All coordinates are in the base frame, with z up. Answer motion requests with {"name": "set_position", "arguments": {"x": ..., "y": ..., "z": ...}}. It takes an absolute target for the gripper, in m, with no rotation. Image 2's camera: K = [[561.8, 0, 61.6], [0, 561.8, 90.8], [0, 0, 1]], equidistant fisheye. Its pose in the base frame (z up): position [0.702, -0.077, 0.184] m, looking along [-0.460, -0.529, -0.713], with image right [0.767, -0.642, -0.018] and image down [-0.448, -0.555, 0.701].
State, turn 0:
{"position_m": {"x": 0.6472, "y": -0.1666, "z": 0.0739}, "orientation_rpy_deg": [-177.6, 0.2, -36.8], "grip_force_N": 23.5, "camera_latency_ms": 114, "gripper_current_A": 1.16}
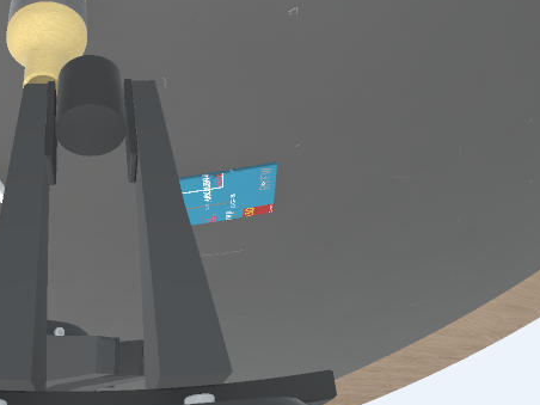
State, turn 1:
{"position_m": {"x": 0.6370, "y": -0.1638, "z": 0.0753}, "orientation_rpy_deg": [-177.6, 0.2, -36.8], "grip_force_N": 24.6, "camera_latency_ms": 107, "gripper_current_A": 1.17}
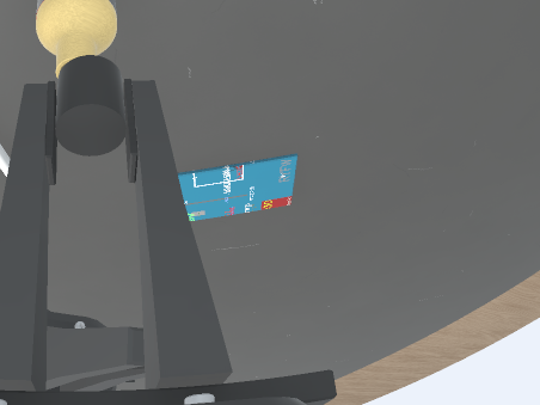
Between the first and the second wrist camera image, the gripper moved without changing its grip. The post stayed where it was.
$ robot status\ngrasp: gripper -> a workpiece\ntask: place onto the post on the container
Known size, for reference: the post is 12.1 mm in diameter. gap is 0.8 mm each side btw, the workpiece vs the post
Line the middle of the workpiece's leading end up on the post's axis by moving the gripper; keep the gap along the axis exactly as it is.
{"name": "set_position", "arguments": {"x": 0.6338, "y": -0.1616, "z": 0.0753}}
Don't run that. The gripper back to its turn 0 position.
{"name": "set_position", "arguments": {"x": 0.6472, "y": -0.1666, "z": 0.0739}}
